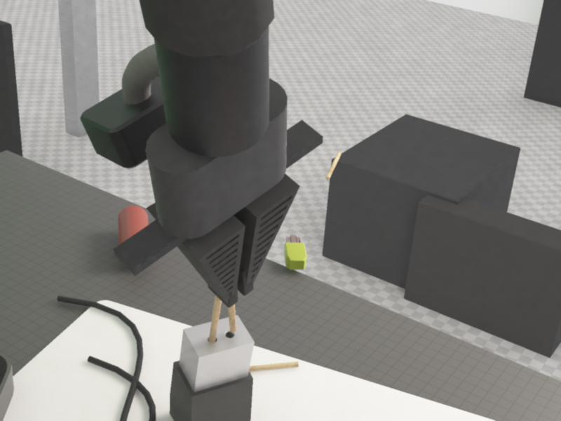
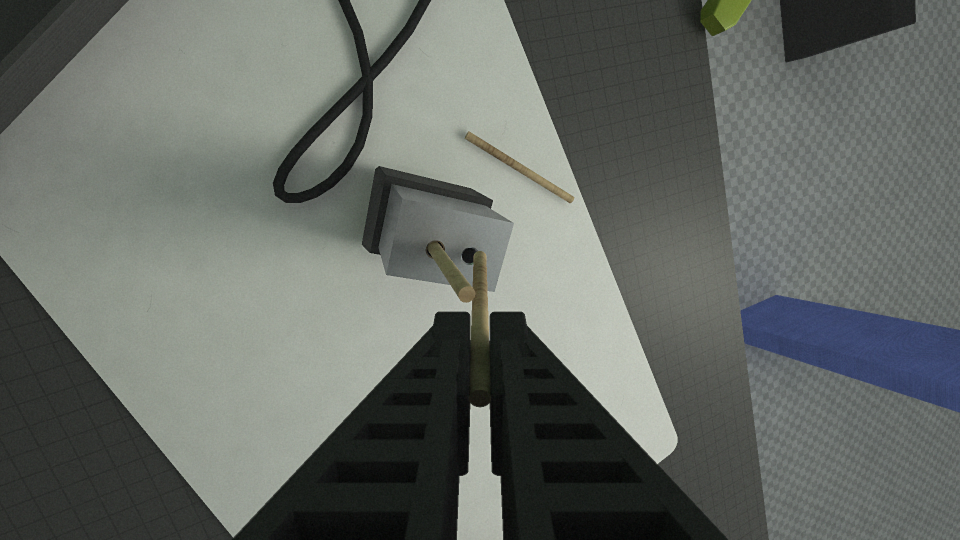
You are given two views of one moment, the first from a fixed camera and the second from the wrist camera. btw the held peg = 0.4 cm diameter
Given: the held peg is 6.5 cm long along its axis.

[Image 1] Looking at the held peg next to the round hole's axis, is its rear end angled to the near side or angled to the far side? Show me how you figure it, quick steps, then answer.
If it were straight, the held peg would be seen about 44° from end-on
It's seen about 29° from end-on
Its rear end leans 44 - 29 = 15° to the near side, so its tip points to the far side
Final answer: near side

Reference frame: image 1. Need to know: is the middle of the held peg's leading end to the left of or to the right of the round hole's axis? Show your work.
Tip at (233, 329), round hole at (229, 334)
Gap along the axis ≈ 2.4 mm
Pushed straight in, it lands at (232, 332)
Its miss has a component of 2.6 px right
Scale that way ≈ 1.67 px/mm
Offset = 2.6 / 1.67 = 1.6 mm
Final answer: right

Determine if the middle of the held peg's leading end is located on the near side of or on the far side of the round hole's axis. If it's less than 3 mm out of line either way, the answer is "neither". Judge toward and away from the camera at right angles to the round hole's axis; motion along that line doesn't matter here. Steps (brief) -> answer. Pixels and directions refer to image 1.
Image 1: tip at (233, 329), round hole at (229, 334)
Image 2: tip at (480, 256), round hole at (470, 256)
Let g be the gap along the axis, d the offset away from image 1's camera, and s the offset to the right in image 1
s ≈ 1.5 mm
In image 1 it looks 3.2 mm out along the axis: 0.69 g + 0.72 d = 3.2
In image 2 it looks 2.1 mm across the axis (right is positive): 1.0 d + 0.05 s = 2.1
Solving: g = 2.5 mm, d = 2.0 mm
Final answer: neither

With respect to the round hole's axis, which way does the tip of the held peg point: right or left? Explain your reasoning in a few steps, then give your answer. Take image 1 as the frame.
Tip at (233, 329)
20 mm back along its center line: (231, 312)
If it were straight, that would be at (237, 305)
The difference has a component of 4.1 px left
At about 1.72 px/mm, that's 4.1 / 1.72 = 2.4 mm
Its rear end leans asin(2.4 / 20) = 7° that way, so its tip points right
Final answer: right
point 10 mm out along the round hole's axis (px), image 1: (231, 322)
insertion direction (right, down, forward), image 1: [-0.15, 0.78, 0.61]
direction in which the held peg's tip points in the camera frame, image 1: [-0.01, 0.60, 0.80]
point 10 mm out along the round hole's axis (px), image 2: (479, 265)
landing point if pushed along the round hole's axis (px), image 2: (477, 254)
